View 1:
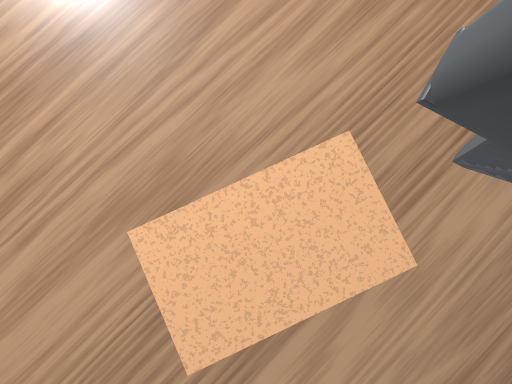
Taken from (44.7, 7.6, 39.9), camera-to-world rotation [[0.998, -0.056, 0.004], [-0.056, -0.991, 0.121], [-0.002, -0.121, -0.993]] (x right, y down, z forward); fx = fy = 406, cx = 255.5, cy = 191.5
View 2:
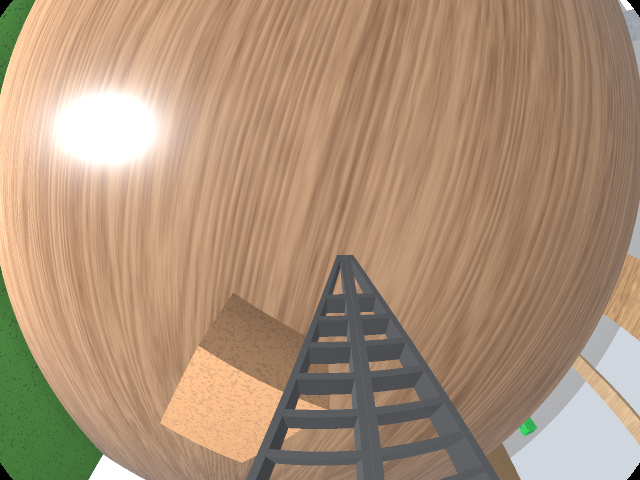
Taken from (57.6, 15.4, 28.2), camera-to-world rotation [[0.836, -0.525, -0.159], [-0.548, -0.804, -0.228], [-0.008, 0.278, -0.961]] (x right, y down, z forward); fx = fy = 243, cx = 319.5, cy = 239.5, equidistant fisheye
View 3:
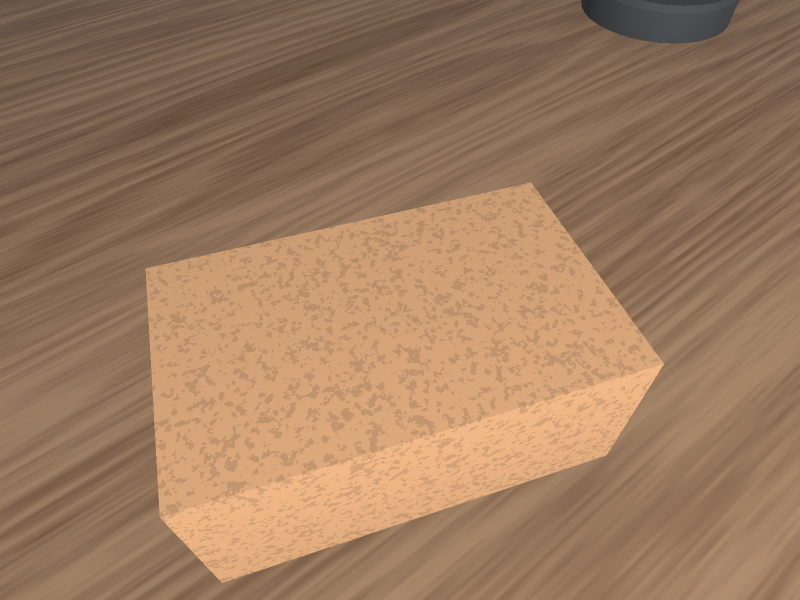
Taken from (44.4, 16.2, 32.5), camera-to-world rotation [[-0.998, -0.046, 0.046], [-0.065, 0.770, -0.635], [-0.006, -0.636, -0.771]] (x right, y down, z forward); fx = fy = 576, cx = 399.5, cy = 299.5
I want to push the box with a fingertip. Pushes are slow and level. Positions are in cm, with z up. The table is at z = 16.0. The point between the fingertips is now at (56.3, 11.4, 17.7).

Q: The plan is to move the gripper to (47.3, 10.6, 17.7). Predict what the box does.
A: It slides, and turns counterclockwise by about 20° (seen from above).

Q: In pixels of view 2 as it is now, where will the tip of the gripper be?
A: (222, 345)

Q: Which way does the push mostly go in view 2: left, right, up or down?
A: left

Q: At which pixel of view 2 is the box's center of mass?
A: (234, 395)
